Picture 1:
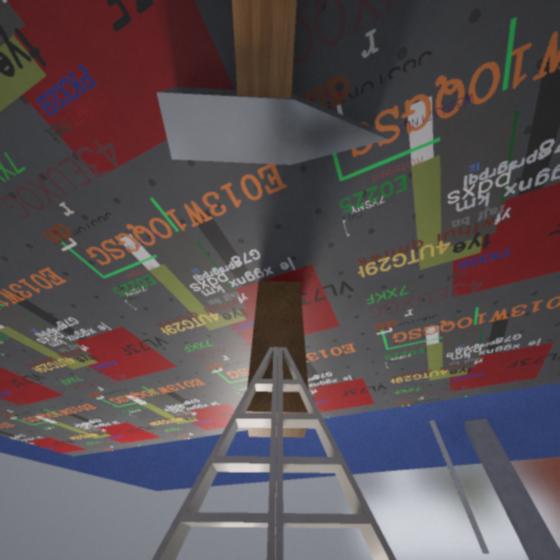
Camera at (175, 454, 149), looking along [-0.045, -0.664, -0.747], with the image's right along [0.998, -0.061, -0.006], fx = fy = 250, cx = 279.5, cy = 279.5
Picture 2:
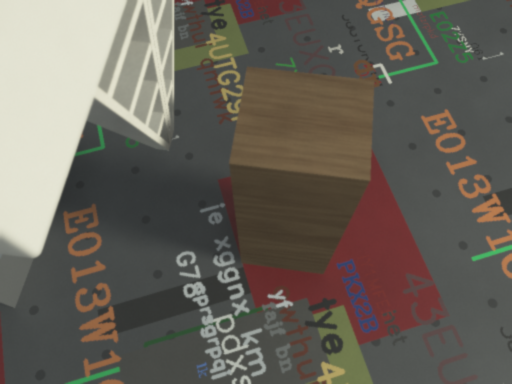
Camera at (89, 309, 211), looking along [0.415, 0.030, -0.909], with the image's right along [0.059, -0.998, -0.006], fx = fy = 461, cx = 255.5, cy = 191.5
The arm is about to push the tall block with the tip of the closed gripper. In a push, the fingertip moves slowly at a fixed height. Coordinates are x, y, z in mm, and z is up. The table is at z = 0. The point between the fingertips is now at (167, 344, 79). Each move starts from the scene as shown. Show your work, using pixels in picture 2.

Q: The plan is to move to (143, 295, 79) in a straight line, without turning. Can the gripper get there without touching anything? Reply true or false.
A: Path of the gripper's tip: (165, 139) to (314, 212)
Height above the table: 79 mm to 79 mm
After 24 mm, a finger hits the tall block at (234, 138).
Answer: false

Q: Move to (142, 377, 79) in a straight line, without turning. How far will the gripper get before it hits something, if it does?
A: Path of the gripper's tip: (165, 139) to (49, 202)
Height above the table: 79 mm to 79 mm
Nothing is in the way.
Answer: All the way
